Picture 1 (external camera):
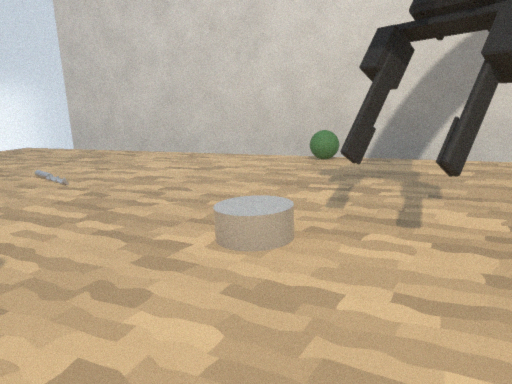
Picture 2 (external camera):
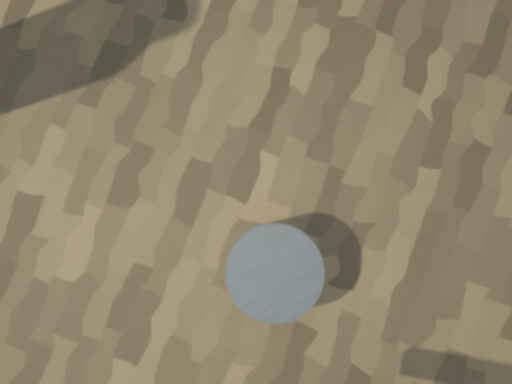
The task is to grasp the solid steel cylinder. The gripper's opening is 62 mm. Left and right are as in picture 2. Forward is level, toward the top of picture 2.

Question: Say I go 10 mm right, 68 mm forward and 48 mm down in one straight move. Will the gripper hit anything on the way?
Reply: Yes
